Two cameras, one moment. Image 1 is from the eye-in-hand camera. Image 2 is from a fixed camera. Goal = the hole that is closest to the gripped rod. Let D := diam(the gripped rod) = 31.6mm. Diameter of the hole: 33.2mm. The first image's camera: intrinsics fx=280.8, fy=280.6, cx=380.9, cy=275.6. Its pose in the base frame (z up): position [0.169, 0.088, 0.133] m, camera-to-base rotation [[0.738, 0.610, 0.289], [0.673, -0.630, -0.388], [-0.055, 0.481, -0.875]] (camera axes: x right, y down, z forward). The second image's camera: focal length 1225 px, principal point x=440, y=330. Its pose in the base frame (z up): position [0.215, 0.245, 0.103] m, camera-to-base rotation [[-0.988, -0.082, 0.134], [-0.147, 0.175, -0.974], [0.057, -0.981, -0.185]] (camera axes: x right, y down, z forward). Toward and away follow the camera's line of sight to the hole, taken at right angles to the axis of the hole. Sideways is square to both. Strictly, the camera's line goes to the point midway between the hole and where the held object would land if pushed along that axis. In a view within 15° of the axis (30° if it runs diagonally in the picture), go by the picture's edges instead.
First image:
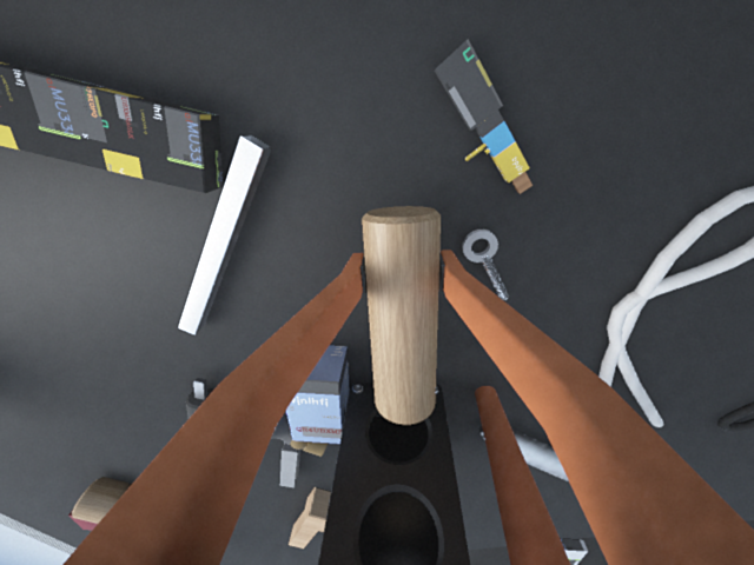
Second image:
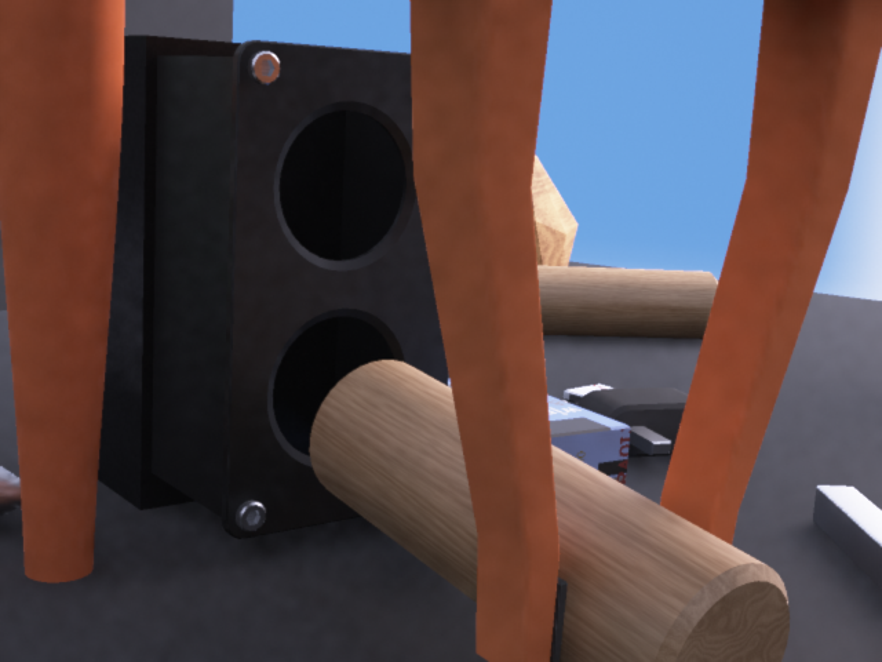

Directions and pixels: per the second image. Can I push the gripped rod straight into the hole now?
No. Swing the gripped rod's tail end 6° up in the image and 3° towards the camera, pivoting on its leading end. Move the gripped rod 5 mm up in the image and 2 mm away from the camera. Then push it straight in.
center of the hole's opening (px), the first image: x=398, y=429
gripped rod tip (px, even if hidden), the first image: x=405, y=401
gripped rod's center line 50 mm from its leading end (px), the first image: x=403, y=320
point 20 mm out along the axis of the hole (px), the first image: x=397, y=405
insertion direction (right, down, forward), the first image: [0.06, 0.88, 0.48]
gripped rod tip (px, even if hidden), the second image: x=368, y=427
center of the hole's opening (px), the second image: x=339, y=389
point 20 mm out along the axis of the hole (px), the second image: x=389, y=409
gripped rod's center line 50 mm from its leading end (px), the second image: x=518, y=524
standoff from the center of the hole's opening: 18 mm
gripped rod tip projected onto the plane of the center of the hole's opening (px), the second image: x=323, y=407
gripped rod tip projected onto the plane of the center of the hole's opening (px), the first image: x=405, y=423

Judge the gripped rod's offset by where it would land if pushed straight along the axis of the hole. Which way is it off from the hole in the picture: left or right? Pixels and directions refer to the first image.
Right

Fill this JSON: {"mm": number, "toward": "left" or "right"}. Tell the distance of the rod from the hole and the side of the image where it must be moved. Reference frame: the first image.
{"mm": 4, "toward": "left"}
